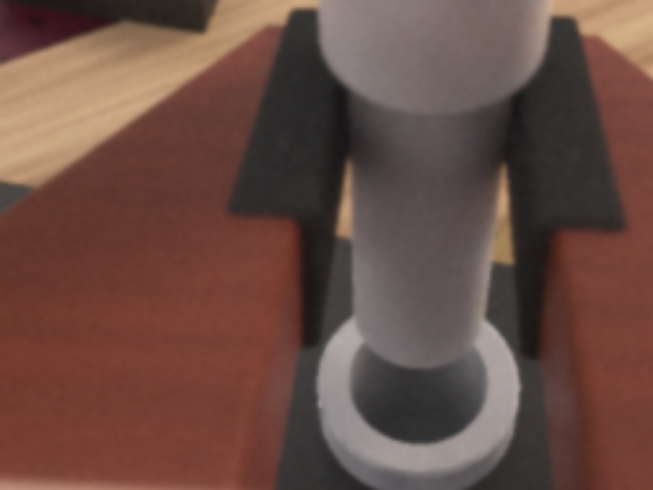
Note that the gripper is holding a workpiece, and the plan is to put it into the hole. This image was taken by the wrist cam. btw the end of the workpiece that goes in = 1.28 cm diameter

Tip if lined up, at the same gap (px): [419, 341]
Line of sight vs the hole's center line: 29 degrees
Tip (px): [418, 310]
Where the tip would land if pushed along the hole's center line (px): [417, 349]
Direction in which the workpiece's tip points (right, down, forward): [0.02, 0.67, 0.74]
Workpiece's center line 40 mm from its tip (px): [433, 9]
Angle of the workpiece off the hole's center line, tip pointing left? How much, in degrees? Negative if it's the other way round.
0
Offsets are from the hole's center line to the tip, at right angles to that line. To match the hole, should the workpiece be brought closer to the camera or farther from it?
Closer
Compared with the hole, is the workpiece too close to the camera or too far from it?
Too far
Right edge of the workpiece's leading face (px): [484, 314]
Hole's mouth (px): [418, 379]
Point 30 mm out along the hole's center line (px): [424, 196]
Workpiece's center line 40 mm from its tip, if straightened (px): [429, 9]
